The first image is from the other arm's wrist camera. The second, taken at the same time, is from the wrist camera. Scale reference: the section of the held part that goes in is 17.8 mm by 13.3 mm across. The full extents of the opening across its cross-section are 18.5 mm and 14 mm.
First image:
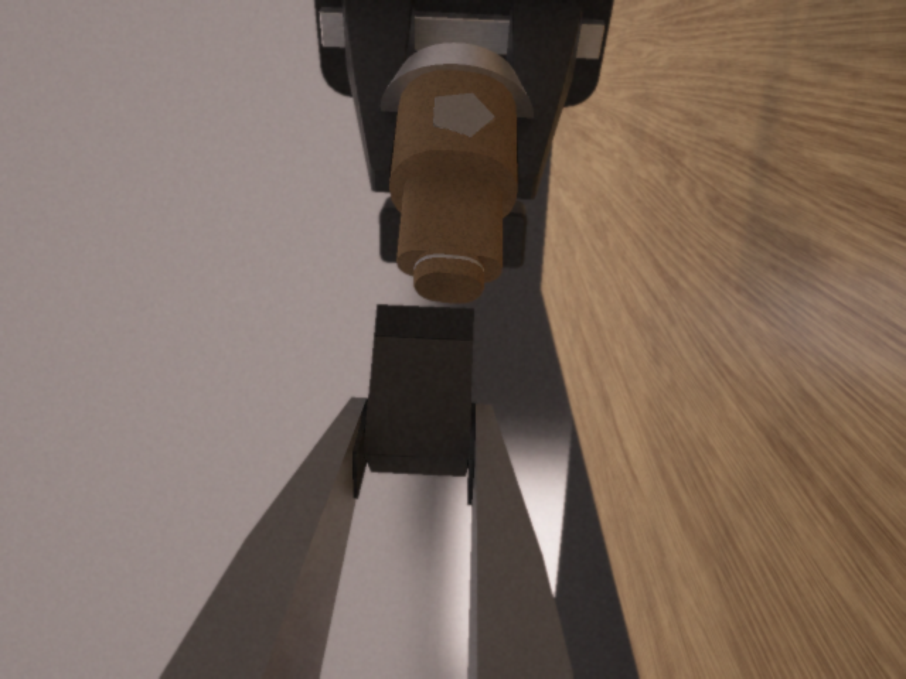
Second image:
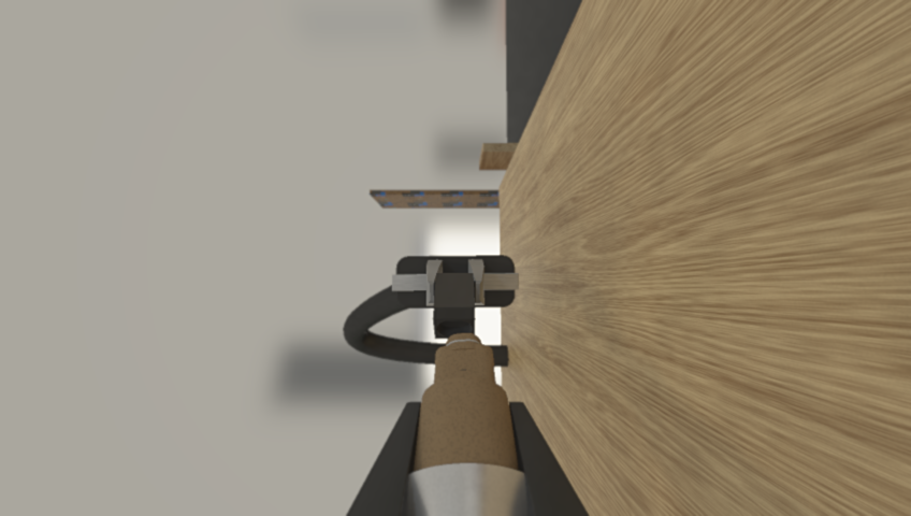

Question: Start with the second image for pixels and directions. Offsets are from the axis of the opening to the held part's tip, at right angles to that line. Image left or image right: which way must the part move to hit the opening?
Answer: Image left

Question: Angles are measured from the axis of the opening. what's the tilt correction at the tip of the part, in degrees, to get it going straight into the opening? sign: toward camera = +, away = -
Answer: +9.1°

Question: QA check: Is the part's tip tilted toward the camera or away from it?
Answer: The tip is tilted 9.1° away from the camera.

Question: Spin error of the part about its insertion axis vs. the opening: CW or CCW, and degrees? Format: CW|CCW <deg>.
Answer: CCW 4.8

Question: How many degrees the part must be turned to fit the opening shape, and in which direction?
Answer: 4.8° clockwise

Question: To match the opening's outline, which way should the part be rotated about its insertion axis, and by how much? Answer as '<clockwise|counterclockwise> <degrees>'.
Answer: clockwise 4.8

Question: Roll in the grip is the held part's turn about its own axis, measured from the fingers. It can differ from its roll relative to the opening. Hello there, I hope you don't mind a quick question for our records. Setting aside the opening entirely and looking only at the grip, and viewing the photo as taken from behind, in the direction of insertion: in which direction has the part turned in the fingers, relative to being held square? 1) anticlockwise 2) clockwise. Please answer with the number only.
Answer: 1

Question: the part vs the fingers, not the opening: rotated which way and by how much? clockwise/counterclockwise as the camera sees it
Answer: counterclockwise, 4.5°

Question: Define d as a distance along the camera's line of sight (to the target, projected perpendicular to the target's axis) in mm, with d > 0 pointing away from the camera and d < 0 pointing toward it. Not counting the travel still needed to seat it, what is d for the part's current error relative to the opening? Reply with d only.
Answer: -4.5

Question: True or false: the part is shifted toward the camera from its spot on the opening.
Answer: True
